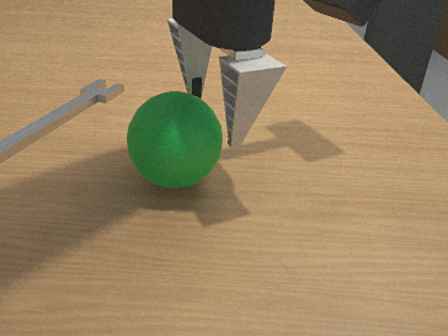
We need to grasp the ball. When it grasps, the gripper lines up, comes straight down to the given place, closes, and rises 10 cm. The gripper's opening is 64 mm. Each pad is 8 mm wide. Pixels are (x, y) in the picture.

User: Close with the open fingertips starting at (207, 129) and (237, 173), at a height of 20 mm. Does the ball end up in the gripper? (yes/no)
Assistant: no
